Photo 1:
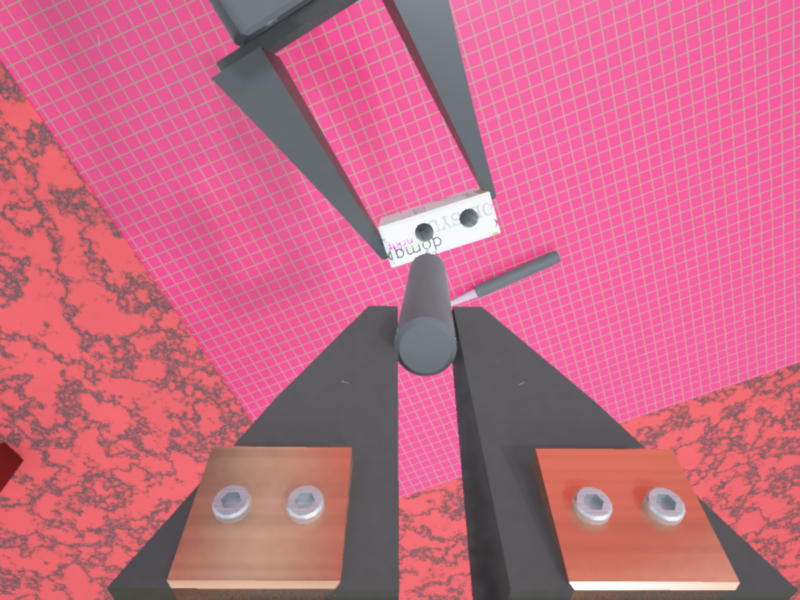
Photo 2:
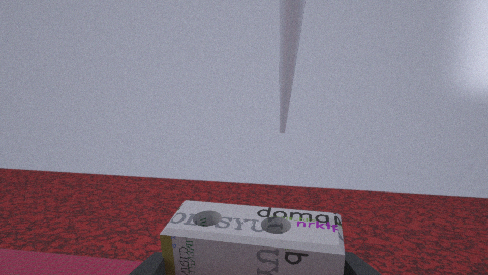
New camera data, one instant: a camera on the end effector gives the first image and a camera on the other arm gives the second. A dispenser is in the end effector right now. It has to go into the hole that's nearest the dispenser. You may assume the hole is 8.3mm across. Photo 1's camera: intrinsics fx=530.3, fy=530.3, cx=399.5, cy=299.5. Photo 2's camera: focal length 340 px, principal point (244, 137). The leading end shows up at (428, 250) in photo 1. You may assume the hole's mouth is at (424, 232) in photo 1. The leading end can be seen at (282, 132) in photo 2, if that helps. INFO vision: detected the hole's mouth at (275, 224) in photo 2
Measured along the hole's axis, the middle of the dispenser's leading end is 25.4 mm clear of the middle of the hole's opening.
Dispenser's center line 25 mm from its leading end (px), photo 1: (427, 261)
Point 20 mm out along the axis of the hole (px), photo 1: (427, 238)
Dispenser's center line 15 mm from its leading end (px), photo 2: (286, 74)
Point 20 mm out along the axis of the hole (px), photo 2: (276, 156)
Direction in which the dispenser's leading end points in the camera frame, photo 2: [-0.04, 0.93, 0.35]
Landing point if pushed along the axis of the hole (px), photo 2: (280, 218)
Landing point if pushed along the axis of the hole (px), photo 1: (424, 241)
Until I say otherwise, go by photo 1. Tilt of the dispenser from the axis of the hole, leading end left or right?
Right
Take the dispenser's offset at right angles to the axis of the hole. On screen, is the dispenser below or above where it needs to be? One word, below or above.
below
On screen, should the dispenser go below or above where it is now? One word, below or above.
above
